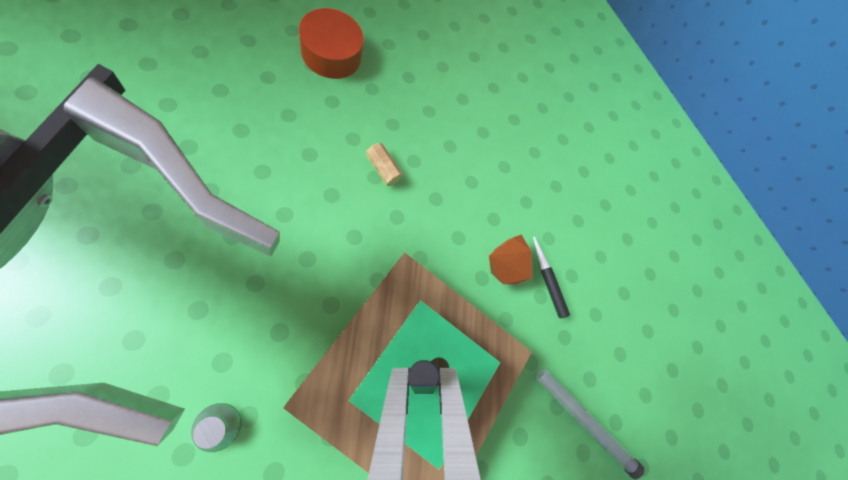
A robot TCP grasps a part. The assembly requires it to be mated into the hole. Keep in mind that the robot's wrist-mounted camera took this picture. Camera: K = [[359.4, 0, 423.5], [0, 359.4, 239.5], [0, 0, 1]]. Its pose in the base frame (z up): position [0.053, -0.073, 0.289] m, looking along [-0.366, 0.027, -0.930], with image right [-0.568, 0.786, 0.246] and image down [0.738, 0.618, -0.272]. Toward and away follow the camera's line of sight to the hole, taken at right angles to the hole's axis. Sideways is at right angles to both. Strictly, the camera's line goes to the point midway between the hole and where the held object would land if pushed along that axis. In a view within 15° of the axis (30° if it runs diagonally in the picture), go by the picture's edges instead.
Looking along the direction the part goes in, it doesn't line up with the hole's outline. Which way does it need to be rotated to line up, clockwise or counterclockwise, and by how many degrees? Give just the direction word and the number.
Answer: clockwise 35

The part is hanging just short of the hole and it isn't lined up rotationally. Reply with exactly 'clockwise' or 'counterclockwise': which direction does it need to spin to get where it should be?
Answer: clockwise

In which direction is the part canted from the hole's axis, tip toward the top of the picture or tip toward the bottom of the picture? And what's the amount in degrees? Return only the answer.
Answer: down, 4°

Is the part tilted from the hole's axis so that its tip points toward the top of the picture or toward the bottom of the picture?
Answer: down

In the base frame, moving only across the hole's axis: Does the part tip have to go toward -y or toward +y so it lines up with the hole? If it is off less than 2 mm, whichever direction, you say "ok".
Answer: +y

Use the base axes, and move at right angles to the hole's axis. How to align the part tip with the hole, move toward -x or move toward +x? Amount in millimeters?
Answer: -x, 14 mm

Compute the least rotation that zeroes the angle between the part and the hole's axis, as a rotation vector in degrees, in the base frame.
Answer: [-17, -1, 0]

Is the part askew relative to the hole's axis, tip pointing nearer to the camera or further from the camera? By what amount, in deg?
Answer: further, 16°

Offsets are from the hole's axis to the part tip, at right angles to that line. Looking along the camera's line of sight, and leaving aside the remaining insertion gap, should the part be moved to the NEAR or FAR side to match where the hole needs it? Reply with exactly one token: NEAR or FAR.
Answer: FAR

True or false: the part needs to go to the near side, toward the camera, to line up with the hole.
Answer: False

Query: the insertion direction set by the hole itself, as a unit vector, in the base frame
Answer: [0.00, 0.00, -1.00]

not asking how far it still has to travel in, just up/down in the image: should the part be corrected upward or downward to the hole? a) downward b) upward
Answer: b

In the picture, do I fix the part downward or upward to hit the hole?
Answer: Fix it upward in the picture.
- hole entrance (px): (439, 369)
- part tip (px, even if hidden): (423, 387)
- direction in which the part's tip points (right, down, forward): [0.00, 0.43, 0.90]
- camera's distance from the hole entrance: 23.1 cm
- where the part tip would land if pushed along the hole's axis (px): (421, 386)
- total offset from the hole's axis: 14 mm
